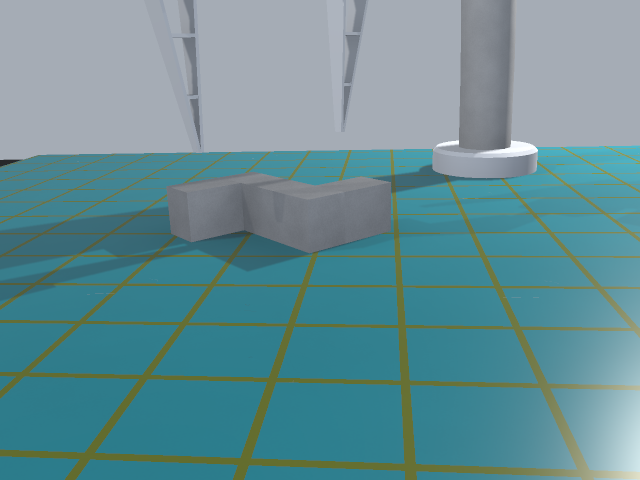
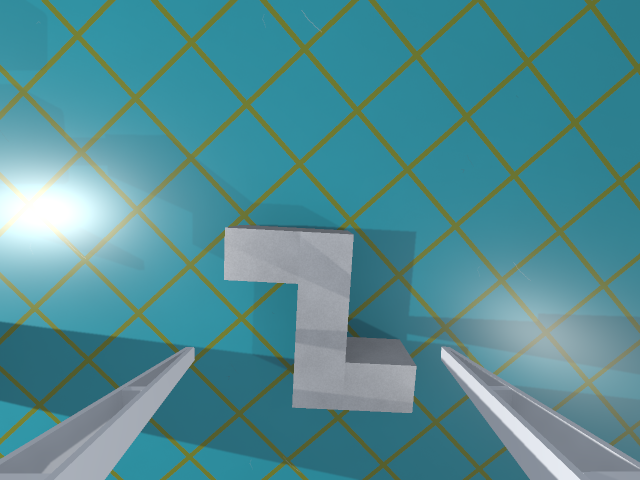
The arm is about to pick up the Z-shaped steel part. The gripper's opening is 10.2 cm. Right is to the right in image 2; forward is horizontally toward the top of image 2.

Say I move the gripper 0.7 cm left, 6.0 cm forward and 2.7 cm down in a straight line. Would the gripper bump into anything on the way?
No
